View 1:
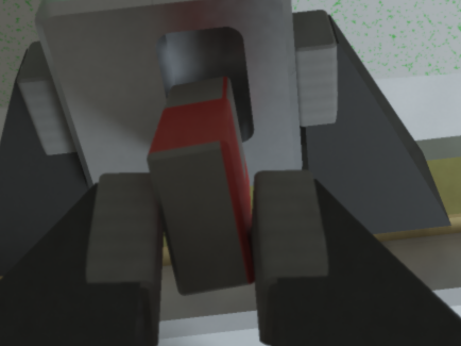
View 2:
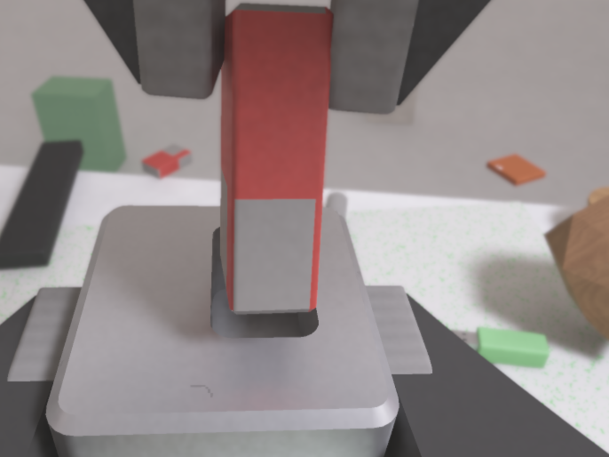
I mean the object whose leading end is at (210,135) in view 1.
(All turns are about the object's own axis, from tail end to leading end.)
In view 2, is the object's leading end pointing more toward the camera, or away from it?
away

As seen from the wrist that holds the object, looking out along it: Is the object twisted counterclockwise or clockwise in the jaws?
counterclockwise
